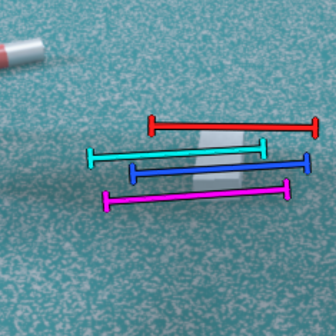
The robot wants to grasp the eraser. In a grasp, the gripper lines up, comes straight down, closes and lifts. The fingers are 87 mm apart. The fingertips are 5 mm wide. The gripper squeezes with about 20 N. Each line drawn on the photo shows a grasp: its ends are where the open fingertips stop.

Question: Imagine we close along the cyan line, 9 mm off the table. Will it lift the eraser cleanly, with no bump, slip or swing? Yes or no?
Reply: Yes
